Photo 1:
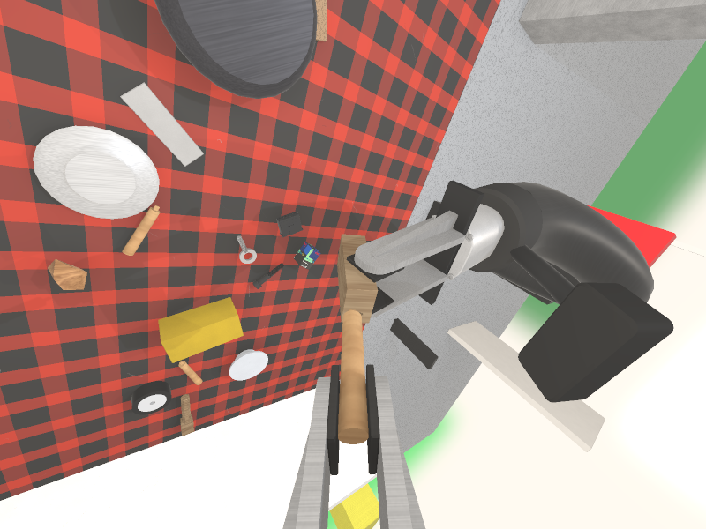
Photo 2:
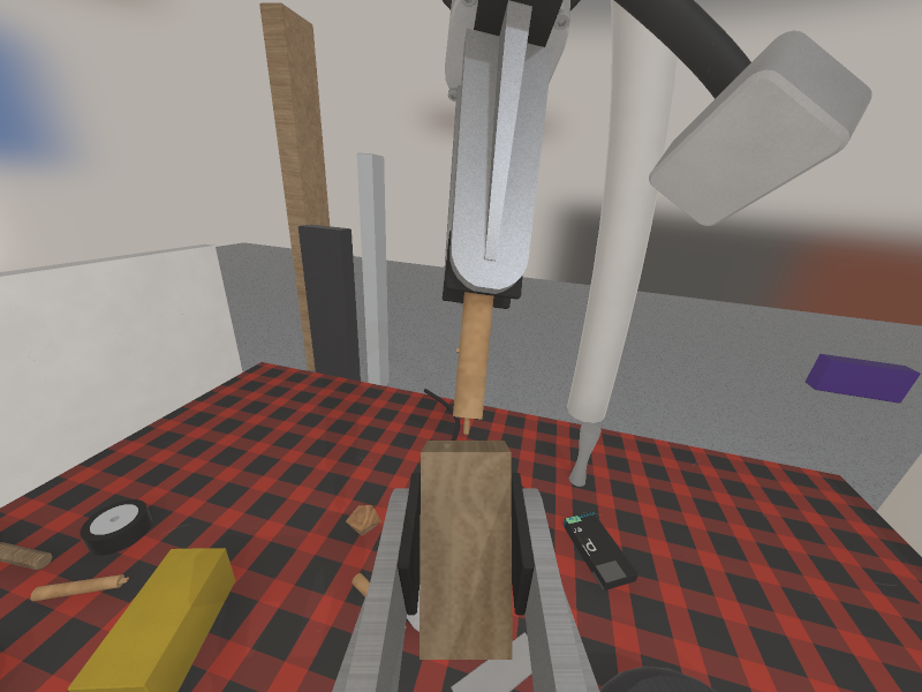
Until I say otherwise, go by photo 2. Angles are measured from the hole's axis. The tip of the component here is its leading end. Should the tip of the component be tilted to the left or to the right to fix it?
The tip should be tilted to the right.
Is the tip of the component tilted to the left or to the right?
The tip is tilted to the left.
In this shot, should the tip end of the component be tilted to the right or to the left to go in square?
It should be tilted to the right.
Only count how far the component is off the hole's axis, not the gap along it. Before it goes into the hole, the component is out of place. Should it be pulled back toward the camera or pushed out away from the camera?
Pulled back
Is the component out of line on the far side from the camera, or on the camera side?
On the far side from the camera, 4.1 mm.
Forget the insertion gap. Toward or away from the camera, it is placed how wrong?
Too far away from the camera
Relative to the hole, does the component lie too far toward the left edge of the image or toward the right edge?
It lies too far toward the right edge.
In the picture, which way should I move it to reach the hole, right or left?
left
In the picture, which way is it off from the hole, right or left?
right
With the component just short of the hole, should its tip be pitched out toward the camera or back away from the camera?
Back away from the camera
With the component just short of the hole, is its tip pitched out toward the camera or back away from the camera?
Out toward the camera
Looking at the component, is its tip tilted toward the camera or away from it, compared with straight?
toward
